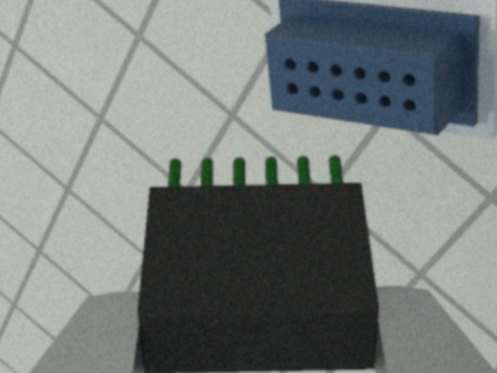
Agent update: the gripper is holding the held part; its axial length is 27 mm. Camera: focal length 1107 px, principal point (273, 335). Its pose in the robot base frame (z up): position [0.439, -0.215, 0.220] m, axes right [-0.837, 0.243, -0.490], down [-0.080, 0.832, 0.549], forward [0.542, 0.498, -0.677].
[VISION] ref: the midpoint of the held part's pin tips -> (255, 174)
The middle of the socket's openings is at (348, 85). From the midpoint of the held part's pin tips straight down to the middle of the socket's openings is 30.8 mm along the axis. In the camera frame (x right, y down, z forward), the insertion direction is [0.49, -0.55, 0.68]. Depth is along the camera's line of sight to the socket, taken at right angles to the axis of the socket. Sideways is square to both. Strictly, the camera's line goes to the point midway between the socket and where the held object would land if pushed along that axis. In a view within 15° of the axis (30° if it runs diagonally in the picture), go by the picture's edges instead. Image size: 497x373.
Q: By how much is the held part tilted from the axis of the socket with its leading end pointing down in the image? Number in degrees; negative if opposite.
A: -26
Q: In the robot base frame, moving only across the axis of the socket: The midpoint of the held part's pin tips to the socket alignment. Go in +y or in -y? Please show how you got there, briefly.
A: Move down in the image ≈ -0.6 mm, along [-0.55, 0.84, 0.00]
Move away from the camera ≈ 4.8 mm, along [0.84, 0.55, 0.00]
y: -0.6 × 0.84 + 4.8 × 0.55 = 2.1 mm
So: +y
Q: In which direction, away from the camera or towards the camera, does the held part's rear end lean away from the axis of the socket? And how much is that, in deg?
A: 18° towards
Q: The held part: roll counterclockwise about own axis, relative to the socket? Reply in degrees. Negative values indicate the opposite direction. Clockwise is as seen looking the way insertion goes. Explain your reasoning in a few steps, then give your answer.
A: Across its leading end, its midline runs from (176, 176) to (334, 173)
Matched to the socket, that would run from (177, 183) to (333, 165)
So it's rolled about 7° clockwise
So: -7
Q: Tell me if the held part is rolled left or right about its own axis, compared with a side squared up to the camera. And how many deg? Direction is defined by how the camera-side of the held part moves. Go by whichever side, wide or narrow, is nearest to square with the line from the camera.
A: 0°
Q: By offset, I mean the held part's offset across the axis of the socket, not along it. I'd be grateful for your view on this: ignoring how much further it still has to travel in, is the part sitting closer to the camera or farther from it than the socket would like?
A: closer
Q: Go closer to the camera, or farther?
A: Farther.
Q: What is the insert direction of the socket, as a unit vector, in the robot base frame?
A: [0.00, 0.00, -1.00]
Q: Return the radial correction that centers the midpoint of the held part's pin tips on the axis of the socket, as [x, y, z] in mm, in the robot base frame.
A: [4.3, 2.1, 0.0]
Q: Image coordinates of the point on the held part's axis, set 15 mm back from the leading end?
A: (257, 260)
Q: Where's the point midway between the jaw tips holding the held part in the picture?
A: (258, 303)
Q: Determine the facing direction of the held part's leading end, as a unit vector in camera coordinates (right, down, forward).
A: [-0.02, -0.68, 0.73]
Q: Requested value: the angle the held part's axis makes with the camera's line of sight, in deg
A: 35
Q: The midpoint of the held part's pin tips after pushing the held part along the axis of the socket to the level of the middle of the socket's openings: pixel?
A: (374, 68)
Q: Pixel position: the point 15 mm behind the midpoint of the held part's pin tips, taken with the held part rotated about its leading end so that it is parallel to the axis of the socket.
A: (181, 241)
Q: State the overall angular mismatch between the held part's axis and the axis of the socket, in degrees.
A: 31
